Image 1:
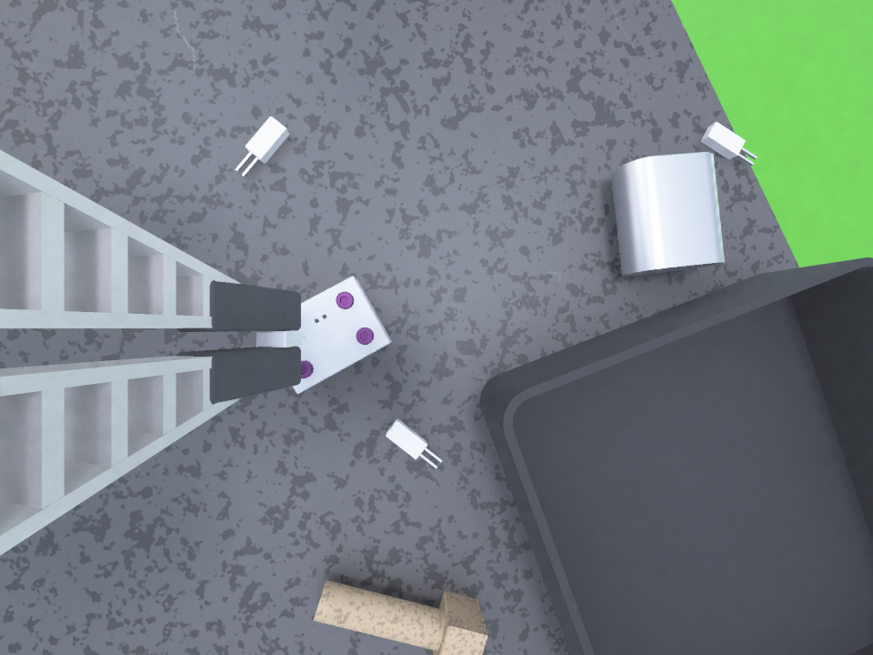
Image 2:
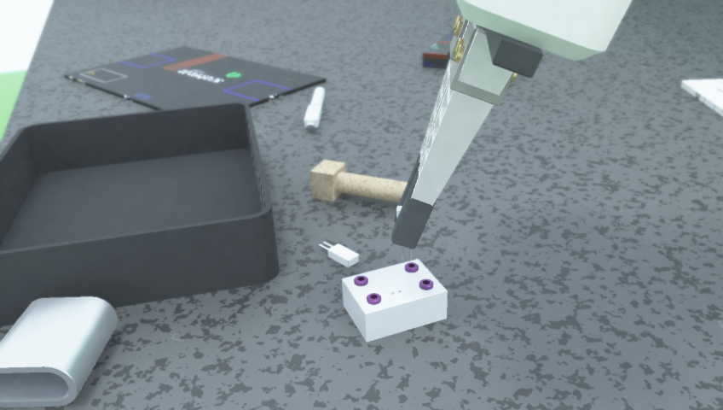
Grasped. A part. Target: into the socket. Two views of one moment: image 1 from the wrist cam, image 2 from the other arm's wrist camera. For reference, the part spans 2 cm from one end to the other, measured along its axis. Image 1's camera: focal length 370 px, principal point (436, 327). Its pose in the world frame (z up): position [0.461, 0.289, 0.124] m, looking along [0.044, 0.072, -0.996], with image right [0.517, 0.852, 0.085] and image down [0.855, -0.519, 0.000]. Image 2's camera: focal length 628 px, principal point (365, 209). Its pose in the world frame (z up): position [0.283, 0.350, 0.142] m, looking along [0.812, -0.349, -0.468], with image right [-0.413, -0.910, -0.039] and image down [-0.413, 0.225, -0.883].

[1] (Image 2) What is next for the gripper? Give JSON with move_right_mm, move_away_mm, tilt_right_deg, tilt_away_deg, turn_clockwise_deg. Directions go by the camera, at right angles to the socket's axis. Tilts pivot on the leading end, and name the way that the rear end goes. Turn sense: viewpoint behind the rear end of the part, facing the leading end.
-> {"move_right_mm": -3.8, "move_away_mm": -4.8, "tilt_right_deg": 0, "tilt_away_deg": 0, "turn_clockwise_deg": -29}
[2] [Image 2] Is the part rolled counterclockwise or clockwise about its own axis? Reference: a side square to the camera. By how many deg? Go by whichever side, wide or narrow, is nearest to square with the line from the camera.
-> Unclear from this view: probably between 26.0 degrees clockwise and 17.0 degrees counterclockwise. I'd look again from closer, or from another side.
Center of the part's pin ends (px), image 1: (298, 336)
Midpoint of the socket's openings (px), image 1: (320, 318)
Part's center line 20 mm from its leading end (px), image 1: (271, 339)
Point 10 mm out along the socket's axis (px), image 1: (312, 317)
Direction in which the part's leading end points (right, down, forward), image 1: [-0.08, 0.00, 1.00]
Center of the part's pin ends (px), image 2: (406, 259)
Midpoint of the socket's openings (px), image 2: (396, 292)
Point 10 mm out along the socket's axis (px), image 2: (395, 268)
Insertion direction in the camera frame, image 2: [0.04, 0.88, 0.47]
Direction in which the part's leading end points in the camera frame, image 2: [0.04, 0.88, 0.47]
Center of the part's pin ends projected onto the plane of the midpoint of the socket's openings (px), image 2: (406, 284)
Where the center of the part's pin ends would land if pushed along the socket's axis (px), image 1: (308, 336)
